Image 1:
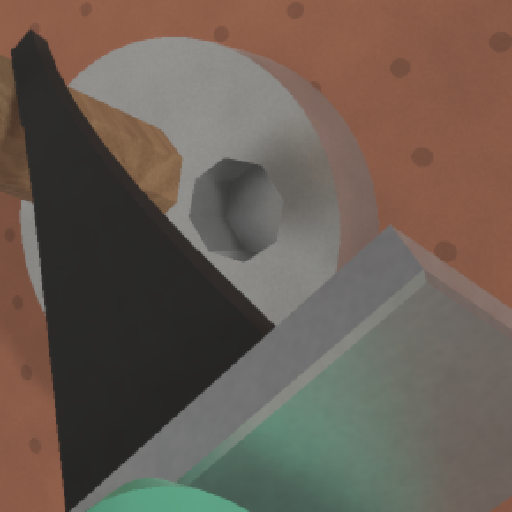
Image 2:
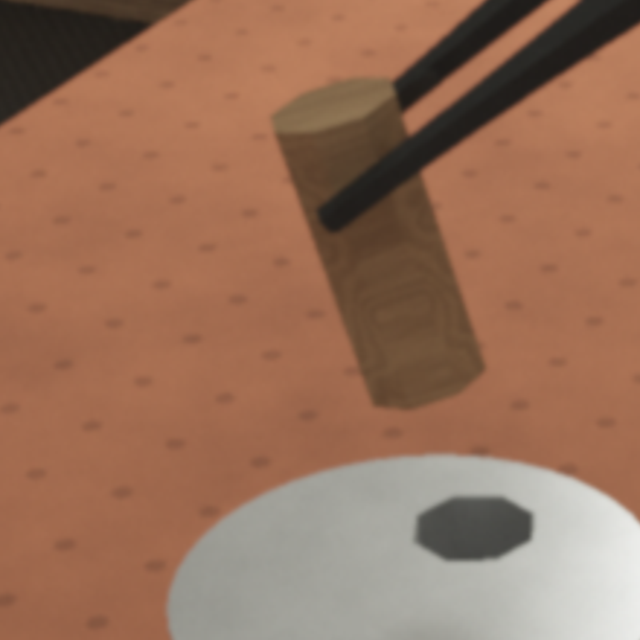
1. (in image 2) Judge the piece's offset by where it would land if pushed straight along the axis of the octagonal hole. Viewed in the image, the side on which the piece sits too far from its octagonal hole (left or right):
Left
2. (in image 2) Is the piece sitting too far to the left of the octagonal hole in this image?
Yes
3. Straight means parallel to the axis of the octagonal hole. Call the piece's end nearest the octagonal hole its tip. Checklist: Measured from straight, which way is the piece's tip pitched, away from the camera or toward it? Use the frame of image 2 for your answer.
The tip is pitched 3° toward the camera.
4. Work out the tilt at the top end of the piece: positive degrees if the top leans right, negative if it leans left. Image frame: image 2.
-14°
